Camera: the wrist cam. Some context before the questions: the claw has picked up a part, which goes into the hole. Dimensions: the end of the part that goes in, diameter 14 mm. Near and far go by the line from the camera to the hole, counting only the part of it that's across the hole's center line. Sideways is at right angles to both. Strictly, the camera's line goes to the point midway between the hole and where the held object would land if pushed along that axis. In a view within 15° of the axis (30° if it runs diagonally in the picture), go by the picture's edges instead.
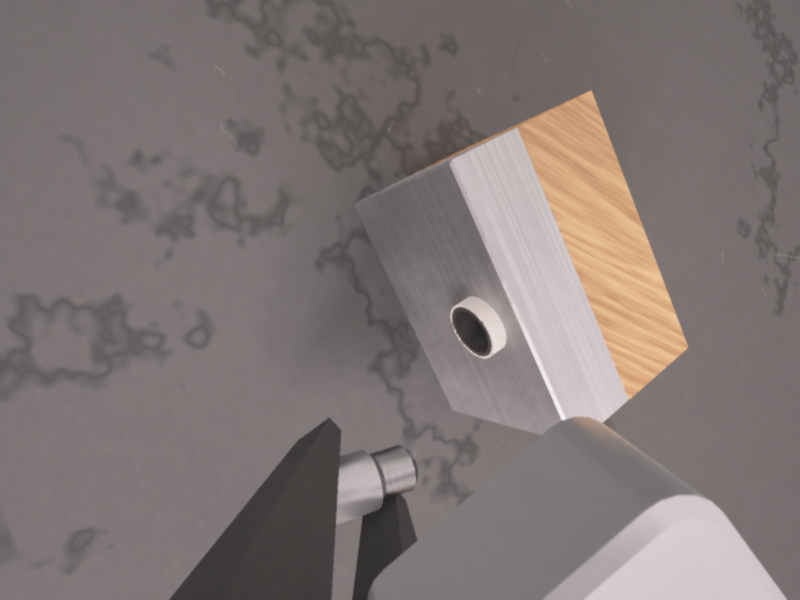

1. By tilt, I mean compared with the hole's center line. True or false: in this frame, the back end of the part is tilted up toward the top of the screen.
True
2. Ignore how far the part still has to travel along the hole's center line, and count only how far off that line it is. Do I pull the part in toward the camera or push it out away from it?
Pull it in toward the camera, 20.9 mm.
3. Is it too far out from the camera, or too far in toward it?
Too far out from the camera, 20.9 mm.
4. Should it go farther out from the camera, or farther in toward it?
Farther in toward the camera, 20.9 mm.
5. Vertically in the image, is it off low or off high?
Low
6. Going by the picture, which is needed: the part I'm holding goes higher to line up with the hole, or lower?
higher
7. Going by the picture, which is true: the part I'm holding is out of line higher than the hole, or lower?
lower
